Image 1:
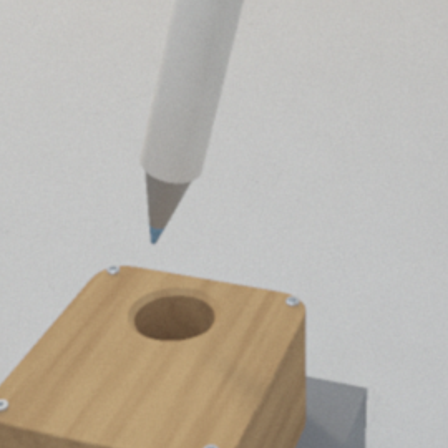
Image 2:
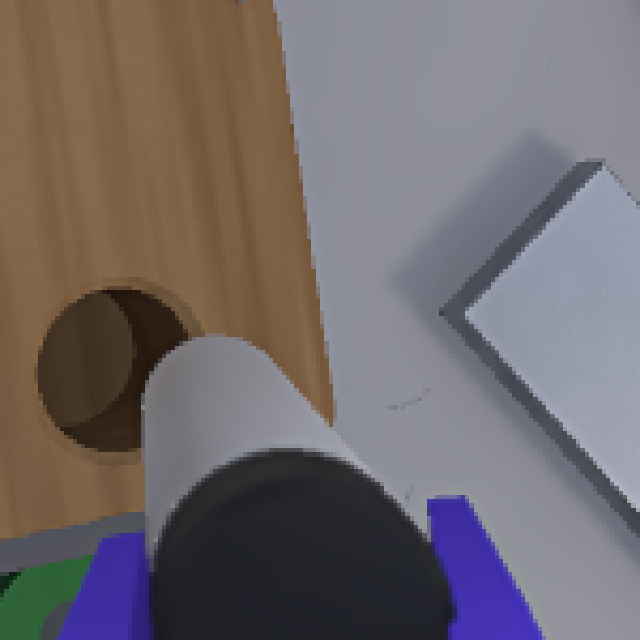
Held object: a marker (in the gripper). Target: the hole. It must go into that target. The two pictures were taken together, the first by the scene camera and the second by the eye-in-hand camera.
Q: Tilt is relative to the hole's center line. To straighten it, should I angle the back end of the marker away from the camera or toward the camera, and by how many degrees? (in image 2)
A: Away from the camera, 14 degrees
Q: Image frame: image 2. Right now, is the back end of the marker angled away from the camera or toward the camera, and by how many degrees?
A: Toward the camera, 14 degrees
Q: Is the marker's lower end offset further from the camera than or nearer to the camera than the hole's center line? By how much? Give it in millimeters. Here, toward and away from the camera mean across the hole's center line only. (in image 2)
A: 6.1 mm further
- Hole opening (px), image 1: [174, 313]
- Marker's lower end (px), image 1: [153, 242]
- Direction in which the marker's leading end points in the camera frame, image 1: [-0.23, 0.84, 0.50]
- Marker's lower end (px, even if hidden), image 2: [206, 386]
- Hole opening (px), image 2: [120, 371]
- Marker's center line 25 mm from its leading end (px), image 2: [214, 406]
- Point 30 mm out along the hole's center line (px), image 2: [177, 389]
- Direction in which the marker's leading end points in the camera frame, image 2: [-0.06, 0.05, 1.00]
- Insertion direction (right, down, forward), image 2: [-0.32, 0.05, 0.95]
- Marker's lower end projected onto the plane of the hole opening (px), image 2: [160, 372]
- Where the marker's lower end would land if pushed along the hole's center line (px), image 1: [157, 307]
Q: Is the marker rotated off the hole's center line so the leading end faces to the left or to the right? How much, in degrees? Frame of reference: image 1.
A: 13° left
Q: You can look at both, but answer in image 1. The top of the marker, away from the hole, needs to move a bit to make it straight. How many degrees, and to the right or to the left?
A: 13° to the left
